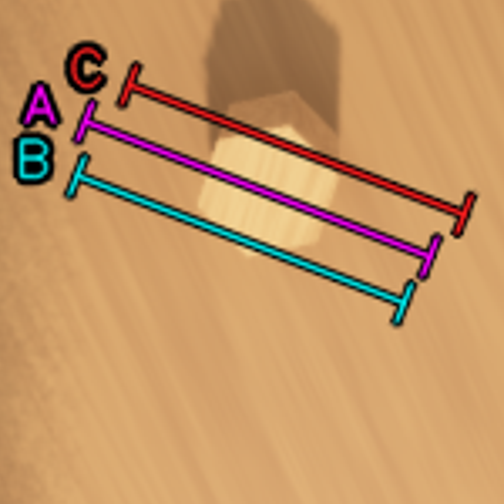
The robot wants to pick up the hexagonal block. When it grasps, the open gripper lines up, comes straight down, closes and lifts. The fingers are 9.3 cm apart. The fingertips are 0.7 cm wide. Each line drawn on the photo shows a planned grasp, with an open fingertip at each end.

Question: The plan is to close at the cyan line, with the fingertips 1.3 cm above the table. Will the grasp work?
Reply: No.
